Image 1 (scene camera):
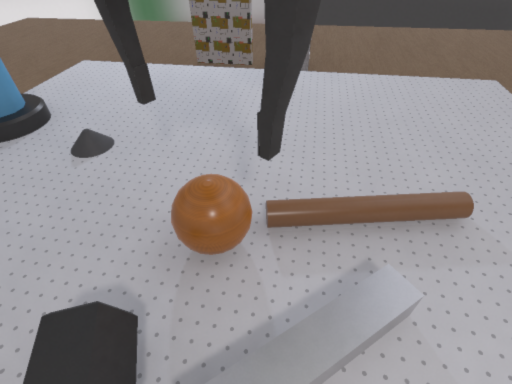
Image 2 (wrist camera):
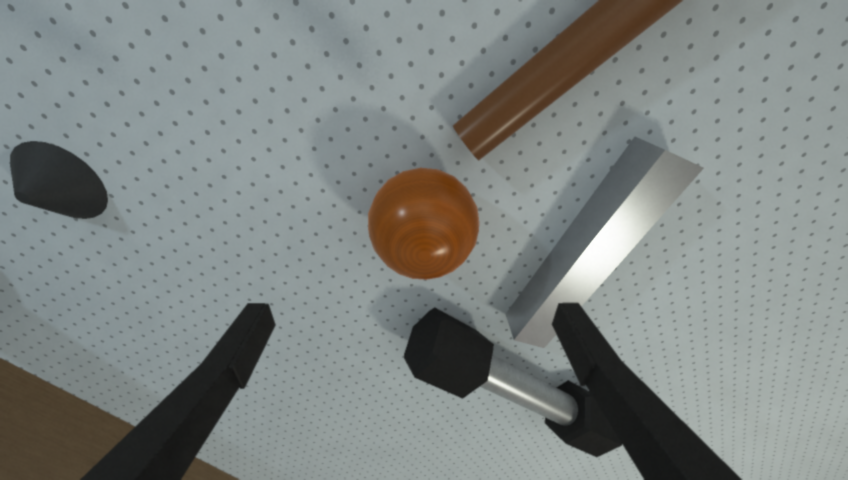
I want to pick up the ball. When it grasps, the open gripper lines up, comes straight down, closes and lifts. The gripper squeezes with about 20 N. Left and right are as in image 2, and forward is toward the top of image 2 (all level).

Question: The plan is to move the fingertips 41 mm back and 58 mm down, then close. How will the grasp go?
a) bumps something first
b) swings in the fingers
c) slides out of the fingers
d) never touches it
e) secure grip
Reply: d

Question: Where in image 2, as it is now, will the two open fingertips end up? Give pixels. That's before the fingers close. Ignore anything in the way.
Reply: (333, 289) and (497, 289)

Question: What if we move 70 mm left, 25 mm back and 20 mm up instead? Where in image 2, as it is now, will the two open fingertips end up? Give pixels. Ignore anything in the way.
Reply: (31, 427) and (331, 424)

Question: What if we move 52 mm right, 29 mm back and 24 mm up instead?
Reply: (443, 442) and (732, 438)

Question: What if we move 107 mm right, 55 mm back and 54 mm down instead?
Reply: (531, 310) and (687, 310)

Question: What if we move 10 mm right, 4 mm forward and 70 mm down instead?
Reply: (345, 204) and (524, 205)

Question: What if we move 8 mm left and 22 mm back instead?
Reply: (264, 359) and (517, 358)

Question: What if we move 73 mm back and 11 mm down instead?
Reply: (322, 410) and (511, 408)

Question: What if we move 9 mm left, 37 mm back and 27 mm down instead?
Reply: (296, 328) and (494, 328)
